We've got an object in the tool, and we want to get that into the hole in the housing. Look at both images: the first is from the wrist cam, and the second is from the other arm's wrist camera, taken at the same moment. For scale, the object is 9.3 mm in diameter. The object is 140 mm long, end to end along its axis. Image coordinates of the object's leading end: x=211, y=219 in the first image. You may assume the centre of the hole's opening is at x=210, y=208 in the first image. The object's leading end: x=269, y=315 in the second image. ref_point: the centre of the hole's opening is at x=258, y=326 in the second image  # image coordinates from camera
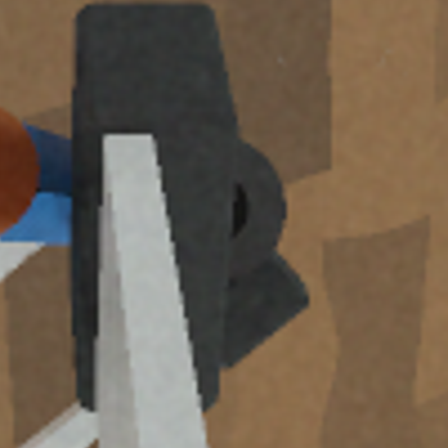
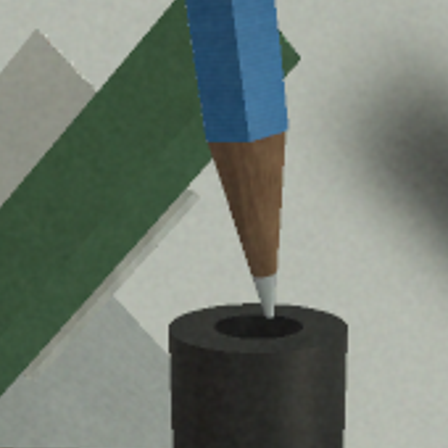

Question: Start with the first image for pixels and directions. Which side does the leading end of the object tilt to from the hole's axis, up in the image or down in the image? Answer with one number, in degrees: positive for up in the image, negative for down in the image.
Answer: -1
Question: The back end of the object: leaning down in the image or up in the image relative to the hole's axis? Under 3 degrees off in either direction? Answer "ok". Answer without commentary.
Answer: ok
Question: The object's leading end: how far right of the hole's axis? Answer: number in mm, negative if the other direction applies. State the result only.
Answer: 0.0
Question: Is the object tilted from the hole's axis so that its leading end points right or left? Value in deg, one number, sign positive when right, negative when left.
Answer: +10
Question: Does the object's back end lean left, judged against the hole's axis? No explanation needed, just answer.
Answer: Yes
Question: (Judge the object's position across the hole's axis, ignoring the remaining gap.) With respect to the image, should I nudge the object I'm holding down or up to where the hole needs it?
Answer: up
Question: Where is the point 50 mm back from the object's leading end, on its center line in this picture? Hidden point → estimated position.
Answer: x=152, y=207
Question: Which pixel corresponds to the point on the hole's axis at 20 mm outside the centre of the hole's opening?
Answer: x=219, y=205
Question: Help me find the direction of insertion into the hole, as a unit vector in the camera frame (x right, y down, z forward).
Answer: [0.09, 0.07, 0.99]
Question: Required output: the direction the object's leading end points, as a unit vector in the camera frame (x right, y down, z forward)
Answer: [0.26, 0.09, 0.96]
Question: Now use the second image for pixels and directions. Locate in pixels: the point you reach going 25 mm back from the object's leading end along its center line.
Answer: x=238, y=74
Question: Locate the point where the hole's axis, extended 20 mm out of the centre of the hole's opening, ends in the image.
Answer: x=258, y=134
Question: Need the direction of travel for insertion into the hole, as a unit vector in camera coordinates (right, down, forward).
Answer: [0.00, 0.91, 0.42]
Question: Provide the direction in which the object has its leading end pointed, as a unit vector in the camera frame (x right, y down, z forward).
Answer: [0.12, 0.84, 0.53]
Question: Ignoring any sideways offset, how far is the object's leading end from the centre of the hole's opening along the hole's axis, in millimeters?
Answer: 1.4 mm
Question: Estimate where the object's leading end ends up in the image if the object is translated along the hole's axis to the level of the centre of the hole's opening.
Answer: x=269, y=328
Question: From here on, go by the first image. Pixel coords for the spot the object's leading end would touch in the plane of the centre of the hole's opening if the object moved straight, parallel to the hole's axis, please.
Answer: x=211, y=219
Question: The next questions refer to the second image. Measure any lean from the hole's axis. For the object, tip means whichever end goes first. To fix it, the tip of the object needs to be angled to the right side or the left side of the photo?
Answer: It needs to be angled to the left side.
